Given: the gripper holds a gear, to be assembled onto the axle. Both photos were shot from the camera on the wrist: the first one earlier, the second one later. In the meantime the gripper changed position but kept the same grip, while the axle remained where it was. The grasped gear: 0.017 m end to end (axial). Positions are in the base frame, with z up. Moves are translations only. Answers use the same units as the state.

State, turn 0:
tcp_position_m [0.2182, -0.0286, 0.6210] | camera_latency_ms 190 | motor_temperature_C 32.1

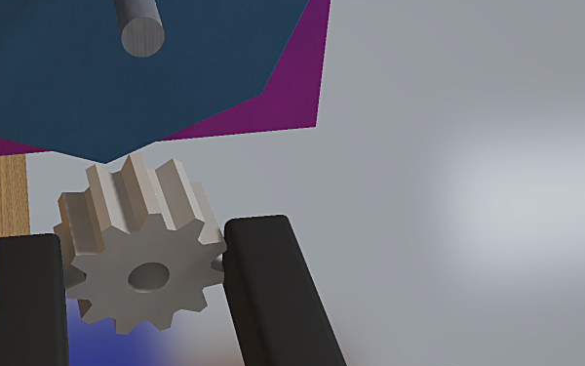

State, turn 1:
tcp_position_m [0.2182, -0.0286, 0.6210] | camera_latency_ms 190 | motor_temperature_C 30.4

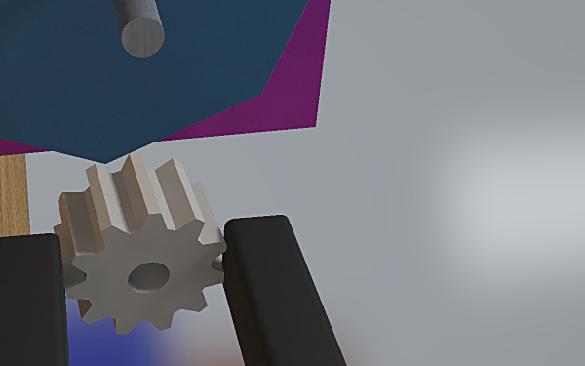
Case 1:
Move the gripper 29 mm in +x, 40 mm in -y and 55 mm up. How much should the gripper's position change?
[0.0290, -0.0400, 0.0550]
